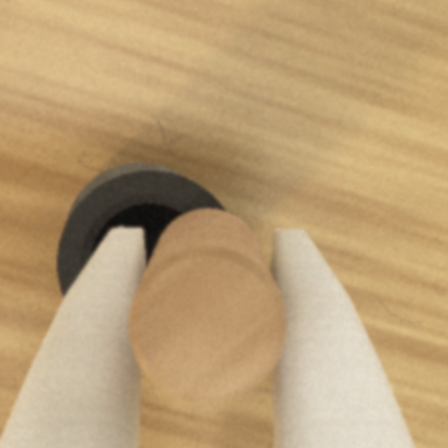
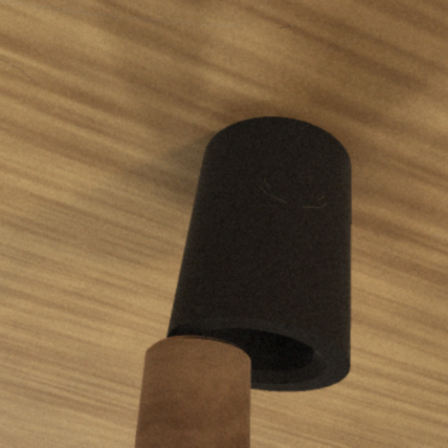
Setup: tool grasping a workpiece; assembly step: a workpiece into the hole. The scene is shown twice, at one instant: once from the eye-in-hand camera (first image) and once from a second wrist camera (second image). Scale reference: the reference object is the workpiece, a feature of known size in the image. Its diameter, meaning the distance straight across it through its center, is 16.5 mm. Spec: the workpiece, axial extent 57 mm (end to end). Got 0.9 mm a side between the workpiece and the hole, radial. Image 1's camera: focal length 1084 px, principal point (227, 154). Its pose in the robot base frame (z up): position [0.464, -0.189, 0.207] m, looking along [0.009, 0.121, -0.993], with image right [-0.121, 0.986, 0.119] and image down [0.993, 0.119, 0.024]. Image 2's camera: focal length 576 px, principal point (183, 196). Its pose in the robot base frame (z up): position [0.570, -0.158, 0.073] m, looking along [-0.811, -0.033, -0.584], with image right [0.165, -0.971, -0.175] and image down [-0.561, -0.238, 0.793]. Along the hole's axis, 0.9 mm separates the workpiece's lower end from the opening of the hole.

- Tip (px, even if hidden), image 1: (208, 261)
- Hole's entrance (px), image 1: (149, 262)
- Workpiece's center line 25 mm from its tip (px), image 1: (207, 283)
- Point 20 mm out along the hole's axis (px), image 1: (156, 280)
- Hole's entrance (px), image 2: (255, 358)
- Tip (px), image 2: (197, 353)
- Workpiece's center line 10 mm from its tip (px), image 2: (193, 419)
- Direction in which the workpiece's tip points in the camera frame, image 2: [0.07, -0.81, 0.59]
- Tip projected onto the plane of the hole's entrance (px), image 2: (198, 348)
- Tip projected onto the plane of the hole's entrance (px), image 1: (207, 260)

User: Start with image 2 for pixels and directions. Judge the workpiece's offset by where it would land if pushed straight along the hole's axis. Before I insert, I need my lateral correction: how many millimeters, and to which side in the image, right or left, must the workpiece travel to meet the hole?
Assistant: 9 mm, right

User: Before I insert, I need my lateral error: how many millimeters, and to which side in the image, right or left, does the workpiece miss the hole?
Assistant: 9 mm, left
